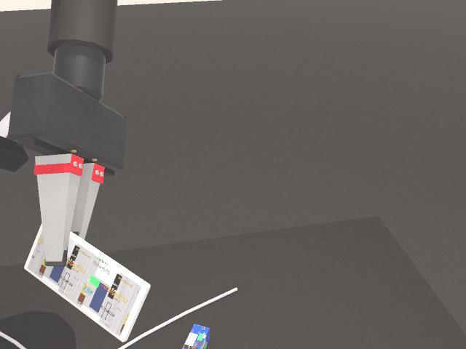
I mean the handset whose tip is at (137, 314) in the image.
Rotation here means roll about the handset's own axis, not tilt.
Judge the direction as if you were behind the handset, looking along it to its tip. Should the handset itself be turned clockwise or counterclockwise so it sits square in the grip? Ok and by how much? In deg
10° counterclockwise
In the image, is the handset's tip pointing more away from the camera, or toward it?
toward
